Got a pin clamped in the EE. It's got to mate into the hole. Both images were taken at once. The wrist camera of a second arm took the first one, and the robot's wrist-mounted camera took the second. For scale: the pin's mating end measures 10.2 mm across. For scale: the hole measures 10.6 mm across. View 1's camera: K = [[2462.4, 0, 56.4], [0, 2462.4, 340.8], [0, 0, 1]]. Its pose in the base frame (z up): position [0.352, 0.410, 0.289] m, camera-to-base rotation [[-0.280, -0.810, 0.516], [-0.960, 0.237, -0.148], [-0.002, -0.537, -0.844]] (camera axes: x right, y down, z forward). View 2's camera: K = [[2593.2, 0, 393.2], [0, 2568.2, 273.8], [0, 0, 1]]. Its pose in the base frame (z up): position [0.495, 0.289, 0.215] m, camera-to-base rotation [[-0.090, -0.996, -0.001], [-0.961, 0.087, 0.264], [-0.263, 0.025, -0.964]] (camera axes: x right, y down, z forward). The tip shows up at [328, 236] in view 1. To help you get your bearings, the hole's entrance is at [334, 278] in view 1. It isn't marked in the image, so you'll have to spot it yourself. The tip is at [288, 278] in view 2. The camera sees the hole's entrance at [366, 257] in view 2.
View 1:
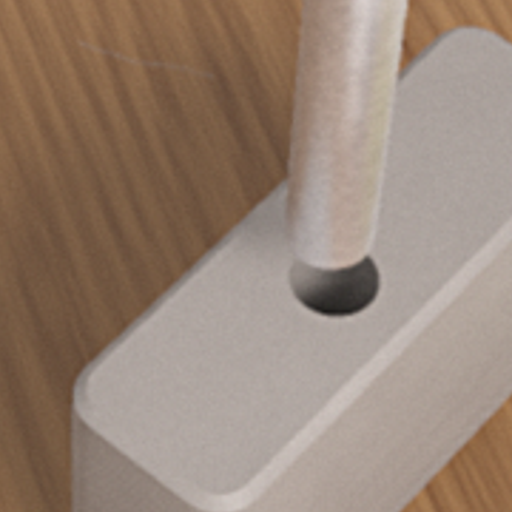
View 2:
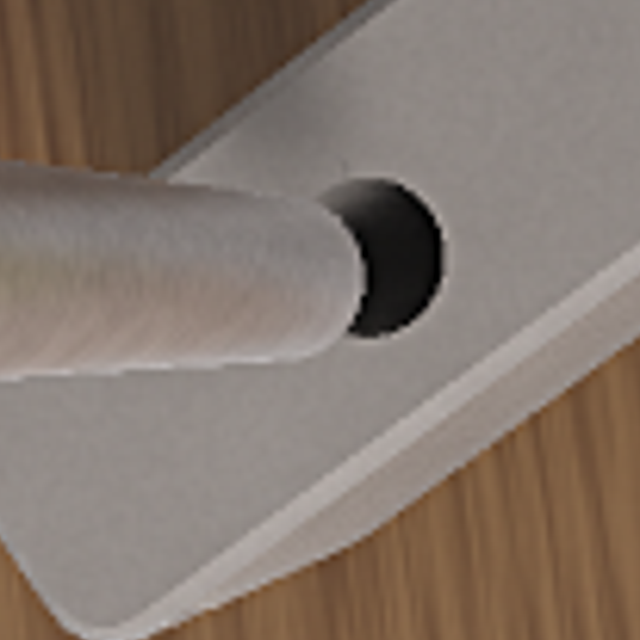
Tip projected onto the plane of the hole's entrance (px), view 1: [320, 289]

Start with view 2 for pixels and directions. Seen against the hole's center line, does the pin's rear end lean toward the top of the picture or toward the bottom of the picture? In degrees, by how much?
2° up
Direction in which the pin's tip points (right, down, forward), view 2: [0.28, 0.01, 0.96]
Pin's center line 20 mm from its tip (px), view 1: [341, 121]
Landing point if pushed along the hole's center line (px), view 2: [337, 274]

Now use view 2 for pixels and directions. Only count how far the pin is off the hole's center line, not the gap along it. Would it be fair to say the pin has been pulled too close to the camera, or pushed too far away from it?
pushed

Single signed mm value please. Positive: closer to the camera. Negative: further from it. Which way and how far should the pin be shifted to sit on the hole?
2.0
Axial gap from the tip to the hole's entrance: 10.8 mm
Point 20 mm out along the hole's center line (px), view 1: [351, 176]
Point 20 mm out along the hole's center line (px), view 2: [272, 263]
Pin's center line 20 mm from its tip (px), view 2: [171, 274]

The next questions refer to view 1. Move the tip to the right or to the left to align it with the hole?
Right

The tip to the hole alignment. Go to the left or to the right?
Right

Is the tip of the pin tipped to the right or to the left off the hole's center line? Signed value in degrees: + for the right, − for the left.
2
